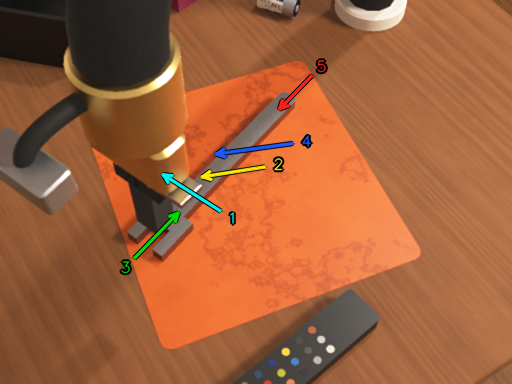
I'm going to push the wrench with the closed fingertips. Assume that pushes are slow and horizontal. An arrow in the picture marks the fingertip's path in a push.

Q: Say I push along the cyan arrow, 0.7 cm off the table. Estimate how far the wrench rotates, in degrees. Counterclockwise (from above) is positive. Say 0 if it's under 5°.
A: -27
